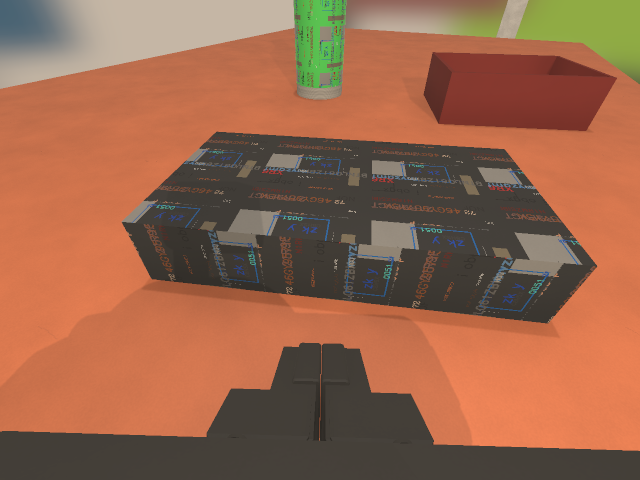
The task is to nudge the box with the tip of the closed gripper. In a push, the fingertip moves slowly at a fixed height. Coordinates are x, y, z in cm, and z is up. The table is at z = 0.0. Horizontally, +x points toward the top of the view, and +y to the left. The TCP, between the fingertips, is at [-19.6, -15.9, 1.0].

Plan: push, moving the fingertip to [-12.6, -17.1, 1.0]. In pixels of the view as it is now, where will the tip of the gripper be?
[342, 250]

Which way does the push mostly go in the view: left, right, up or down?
up

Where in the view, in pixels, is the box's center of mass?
[347, 207]

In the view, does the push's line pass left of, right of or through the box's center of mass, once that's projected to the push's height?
Through it

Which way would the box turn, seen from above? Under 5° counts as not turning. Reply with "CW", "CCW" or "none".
none
